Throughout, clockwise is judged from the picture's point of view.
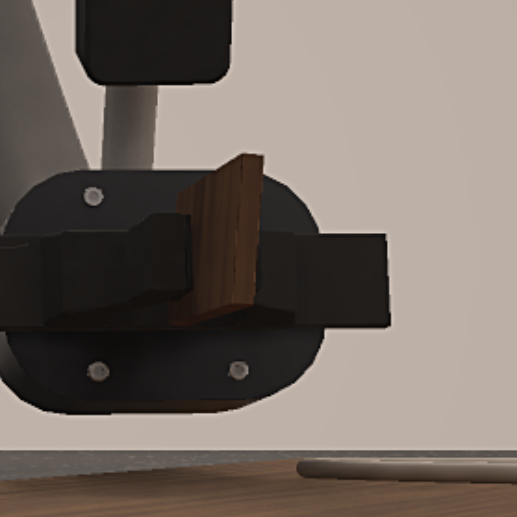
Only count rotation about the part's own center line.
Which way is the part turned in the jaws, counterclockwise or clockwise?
Clockwise
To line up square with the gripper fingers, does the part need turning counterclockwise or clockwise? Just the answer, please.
Counterclockwise
